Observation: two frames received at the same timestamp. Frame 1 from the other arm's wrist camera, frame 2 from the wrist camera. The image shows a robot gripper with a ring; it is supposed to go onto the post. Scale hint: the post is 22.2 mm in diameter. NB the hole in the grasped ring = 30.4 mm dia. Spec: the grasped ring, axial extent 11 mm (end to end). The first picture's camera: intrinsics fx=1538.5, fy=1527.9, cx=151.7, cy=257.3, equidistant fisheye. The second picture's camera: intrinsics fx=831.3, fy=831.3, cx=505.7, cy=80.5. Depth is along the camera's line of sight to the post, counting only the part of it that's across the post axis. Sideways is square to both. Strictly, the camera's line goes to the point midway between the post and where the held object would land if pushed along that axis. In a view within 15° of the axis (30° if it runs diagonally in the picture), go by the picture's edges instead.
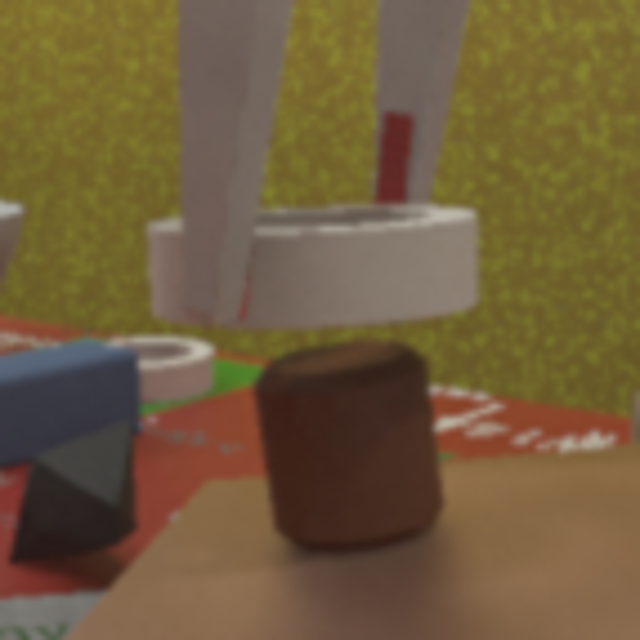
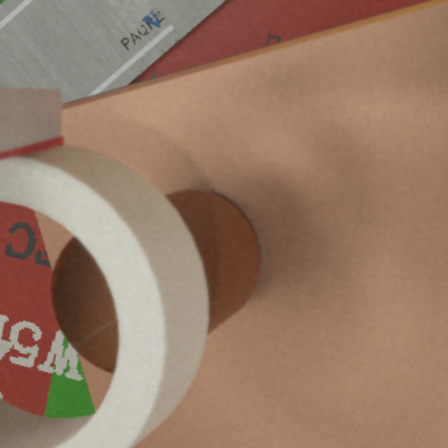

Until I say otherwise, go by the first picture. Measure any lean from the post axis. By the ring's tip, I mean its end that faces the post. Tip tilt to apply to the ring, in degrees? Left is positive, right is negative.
-6.0°
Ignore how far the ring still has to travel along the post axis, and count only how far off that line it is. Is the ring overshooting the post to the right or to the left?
left
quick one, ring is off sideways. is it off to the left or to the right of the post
to the left
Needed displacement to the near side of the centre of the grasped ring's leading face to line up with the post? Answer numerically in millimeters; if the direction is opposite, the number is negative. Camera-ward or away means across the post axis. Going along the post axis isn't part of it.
3.8
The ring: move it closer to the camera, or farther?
Closer
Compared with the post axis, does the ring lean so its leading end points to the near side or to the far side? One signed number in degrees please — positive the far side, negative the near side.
-1.7
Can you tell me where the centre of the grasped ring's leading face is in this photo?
(315, 305)
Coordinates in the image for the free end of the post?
(337, 356)
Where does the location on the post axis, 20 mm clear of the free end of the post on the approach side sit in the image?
(314, 199)
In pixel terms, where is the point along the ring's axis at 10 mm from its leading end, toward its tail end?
(312, 227)
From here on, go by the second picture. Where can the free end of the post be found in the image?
(112, 305)
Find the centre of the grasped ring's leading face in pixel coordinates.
(56, 302)
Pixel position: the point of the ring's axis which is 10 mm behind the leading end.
(2, 328)
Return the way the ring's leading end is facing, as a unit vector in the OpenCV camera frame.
[0.10, -0.03, 0.99]
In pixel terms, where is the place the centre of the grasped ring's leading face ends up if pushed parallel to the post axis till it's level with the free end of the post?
(89, 285)
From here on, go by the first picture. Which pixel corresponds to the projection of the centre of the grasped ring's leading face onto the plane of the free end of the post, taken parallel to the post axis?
(321, 352)
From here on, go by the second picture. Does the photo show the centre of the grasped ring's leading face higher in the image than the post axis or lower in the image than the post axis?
higher
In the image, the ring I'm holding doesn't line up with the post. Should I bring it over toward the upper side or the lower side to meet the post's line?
lower
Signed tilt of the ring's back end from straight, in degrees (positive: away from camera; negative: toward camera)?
-6.1°
